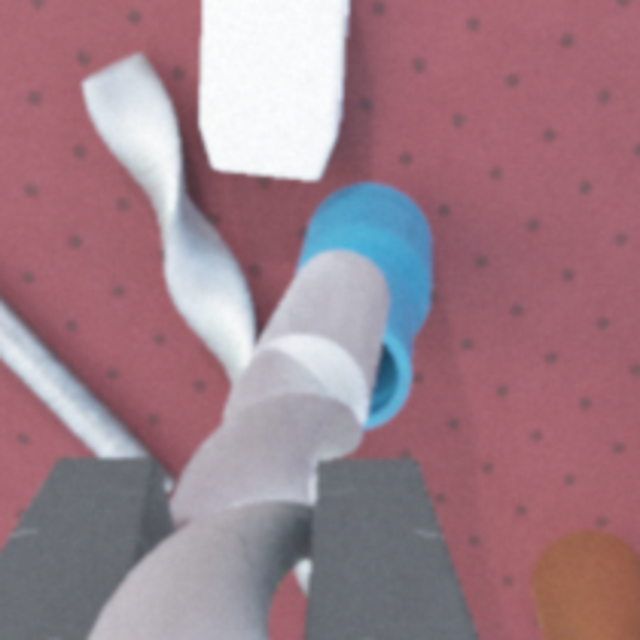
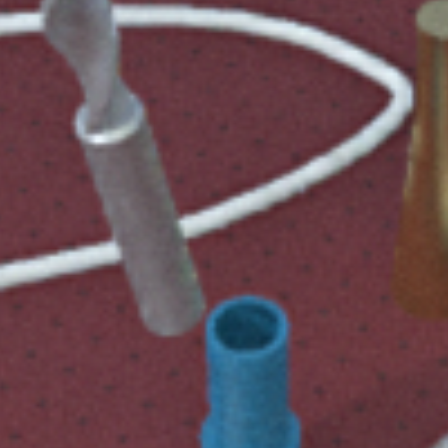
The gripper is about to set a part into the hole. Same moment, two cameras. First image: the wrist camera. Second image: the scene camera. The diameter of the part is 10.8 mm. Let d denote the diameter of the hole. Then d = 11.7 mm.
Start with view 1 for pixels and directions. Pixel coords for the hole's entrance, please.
(350, 375)

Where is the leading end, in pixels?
(341, 298)

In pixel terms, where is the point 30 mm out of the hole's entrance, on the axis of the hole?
(335, 481)

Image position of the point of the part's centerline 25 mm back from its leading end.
(325, 340)

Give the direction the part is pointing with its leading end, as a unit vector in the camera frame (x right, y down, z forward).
[-0.02, -0.35, 0.94]

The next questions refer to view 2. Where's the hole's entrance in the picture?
(246, 327)

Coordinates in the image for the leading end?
(175, 314)

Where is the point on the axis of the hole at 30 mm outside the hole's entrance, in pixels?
(242, 208)

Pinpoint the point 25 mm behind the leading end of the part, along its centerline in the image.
(144, 222)

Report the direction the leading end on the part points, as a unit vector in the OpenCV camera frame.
[0.08, 0.71, 0.70]

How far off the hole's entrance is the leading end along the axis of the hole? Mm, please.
10.1 mm

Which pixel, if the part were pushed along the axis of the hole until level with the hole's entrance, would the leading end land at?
(177, 352)

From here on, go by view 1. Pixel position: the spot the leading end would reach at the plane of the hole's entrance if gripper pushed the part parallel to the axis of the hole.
(346, 269)

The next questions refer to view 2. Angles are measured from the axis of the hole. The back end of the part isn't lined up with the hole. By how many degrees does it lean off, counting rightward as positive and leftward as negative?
-9°

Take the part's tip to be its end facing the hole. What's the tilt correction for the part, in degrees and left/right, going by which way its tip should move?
9° left

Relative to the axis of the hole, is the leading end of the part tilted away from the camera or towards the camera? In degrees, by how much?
3° away

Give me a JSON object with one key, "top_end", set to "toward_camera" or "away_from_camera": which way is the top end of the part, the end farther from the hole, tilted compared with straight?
{"top_end": "toward_camera"}

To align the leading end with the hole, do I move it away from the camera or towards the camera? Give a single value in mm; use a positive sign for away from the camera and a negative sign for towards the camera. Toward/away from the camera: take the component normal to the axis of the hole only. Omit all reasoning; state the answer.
4.7

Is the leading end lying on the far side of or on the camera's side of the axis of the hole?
camera's side

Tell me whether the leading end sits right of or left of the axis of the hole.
left

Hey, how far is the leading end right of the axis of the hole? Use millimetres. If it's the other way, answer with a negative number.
-12.2
